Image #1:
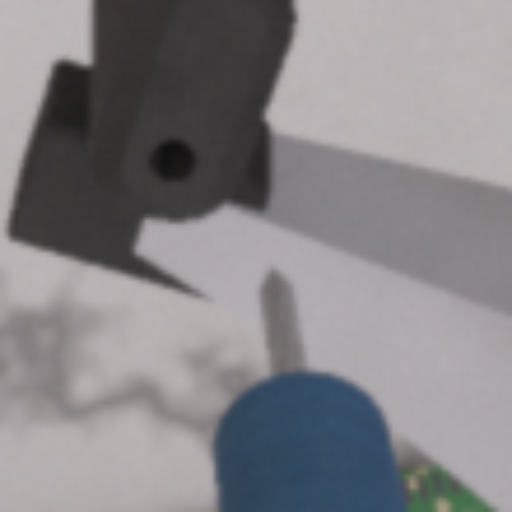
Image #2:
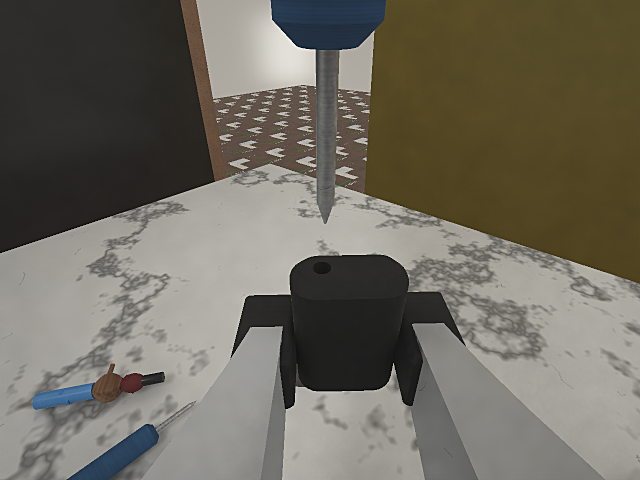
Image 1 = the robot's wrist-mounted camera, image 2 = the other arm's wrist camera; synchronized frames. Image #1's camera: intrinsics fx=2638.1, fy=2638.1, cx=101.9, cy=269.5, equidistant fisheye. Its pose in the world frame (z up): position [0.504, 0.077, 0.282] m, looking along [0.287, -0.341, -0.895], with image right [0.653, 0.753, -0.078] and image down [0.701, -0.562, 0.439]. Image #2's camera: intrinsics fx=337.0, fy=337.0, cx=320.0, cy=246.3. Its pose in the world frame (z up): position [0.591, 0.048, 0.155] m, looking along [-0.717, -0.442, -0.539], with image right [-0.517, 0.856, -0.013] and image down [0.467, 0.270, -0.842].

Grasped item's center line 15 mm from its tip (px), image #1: (291, 387)
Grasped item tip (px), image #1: (272, 268)
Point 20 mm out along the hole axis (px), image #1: (181, 304)
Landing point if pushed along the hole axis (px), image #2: (325, 293)
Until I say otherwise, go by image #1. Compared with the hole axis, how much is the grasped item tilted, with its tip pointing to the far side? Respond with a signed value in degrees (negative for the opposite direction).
+0.5
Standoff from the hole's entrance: 13 mm
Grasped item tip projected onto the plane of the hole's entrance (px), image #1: (261, 179)
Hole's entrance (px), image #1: (173, 161)
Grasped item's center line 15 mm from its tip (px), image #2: (326, 100)
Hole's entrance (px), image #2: (322, 267)
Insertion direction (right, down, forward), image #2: [0.01, 0.79, 0.61]
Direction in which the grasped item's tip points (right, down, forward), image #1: [-0.02, -0.45, 0.89]
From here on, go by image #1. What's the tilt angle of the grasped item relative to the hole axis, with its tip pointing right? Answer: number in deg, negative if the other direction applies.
-1.1
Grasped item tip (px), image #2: (325, 223)
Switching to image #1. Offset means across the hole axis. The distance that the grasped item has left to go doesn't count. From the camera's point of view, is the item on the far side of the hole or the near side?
The far side
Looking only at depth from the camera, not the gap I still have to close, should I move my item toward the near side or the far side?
Toward the near side.
